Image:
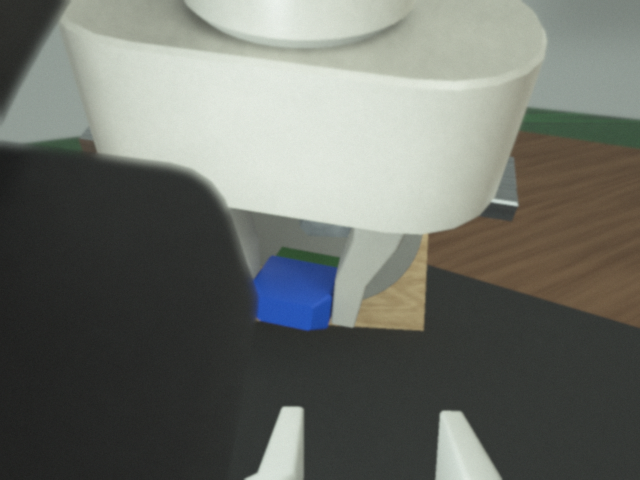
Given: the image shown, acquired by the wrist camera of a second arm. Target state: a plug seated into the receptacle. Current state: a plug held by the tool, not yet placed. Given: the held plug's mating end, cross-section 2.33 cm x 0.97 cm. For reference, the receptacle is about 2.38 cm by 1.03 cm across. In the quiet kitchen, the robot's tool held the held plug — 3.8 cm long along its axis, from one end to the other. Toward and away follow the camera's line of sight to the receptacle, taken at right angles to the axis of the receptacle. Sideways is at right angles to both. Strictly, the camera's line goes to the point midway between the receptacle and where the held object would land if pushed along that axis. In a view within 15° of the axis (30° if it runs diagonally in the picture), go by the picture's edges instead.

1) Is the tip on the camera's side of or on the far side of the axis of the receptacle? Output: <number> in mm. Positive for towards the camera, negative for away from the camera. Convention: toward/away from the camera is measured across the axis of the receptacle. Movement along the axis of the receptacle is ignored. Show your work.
Tip at (311,263), receptacle at (327,225)
Gap along the axis ≈ 27.6 mm
Pushed straight in, it lands at (322,237)
Its miss has a component of 12.9 px away from the camera
Scale that way ≈ 2.21 px/mm
Offset = 12.9 / 2.21 = 5.8 mm
=> -5.8

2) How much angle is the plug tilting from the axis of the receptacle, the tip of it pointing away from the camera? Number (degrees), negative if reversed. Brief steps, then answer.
If it were straight, the plug would be seen about 26° from end-on
It's seen about 27° from end-on
Its rear end leans 27 - 26 = 1° away from the camera, so its tip points towards the camera
=> -1

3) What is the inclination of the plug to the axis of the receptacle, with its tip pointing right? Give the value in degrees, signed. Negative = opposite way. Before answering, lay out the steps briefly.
Tip at (311,263)
30 mm back along its center line: (291,300)
If it were straight, that would be at (294,301)
The difference has a component of 3.1 px left
At about 3.09 px/mm, that's 3.1 / 3.09 = 1.0 mm
Its rear end leans asin(1.0 / 30) = 2° that way, so its tip points right
=> +2

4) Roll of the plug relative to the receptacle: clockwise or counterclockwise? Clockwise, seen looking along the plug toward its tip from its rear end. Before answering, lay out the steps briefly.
Across its tip, its midline runs from (281,257) to (341,269)
Matched to the receptacle, that would run from (281,261) to (341,265)
So it's rolled about 8° clockwise
=> Clockwise

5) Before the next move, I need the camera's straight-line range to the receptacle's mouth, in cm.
22.8 cm
